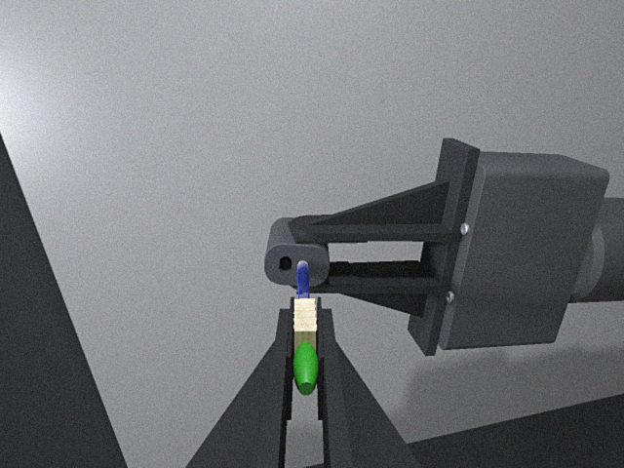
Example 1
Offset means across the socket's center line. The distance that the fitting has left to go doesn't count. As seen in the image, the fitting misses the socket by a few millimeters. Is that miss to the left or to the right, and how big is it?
To the right, 7.4 mm

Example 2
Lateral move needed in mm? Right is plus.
-7.4 mm

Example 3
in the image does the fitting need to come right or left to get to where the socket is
left

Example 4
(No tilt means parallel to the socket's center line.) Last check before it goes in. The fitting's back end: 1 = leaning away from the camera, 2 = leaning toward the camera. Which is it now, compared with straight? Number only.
1

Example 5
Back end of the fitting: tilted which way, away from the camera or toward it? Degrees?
Away from the camera, 2.7°

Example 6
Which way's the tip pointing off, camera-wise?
Toward the camera.
